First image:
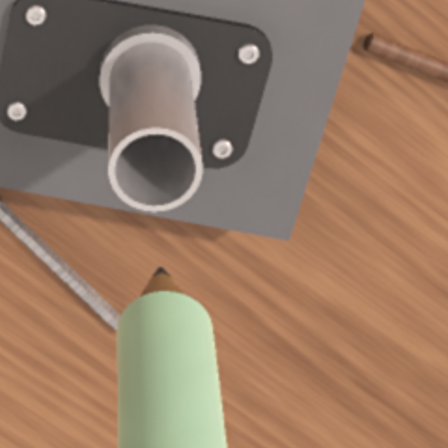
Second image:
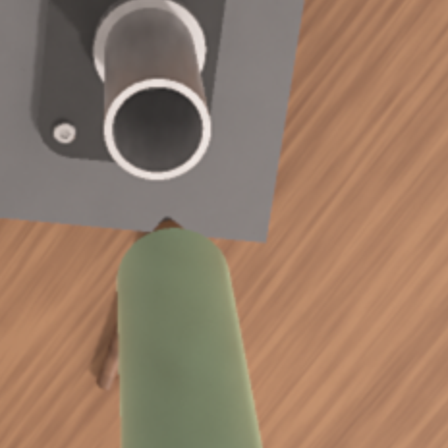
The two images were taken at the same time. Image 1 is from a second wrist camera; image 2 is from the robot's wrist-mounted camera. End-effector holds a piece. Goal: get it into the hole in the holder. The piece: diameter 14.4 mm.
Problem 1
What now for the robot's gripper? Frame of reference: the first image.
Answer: It's lined up and straight, so guide it straight in.
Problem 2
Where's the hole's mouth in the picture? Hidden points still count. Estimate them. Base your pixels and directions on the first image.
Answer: x=155, y=170
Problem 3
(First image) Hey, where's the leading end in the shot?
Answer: x=160, y=270
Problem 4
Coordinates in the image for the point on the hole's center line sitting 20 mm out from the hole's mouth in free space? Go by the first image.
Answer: x=158, y=219
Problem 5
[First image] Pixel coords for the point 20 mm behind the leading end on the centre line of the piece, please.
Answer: x=164, y=335
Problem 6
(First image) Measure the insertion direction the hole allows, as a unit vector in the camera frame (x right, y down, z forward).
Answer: [0.14, -0.46, 0.87]
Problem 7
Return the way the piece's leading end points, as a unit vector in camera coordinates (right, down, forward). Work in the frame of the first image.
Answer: [0.13, -0.46, 0.88]
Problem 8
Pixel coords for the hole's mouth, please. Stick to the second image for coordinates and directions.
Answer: x=157, y=130
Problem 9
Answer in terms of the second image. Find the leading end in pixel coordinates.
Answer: x=167, y=221
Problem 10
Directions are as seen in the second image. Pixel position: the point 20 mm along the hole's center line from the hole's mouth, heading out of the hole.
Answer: x=162, y=174
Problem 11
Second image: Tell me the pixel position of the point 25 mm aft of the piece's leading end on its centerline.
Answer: x=175, y=301
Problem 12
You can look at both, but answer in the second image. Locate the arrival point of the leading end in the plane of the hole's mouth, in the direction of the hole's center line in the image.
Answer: x=157, y=129
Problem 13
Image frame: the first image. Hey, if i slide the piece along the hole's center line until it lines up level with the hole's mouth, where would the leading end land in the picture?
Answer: x=155, y=170
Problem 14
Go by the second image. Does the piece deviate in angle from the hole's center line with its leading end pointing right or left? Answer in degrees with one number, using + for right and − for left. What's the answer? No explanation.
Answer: 0
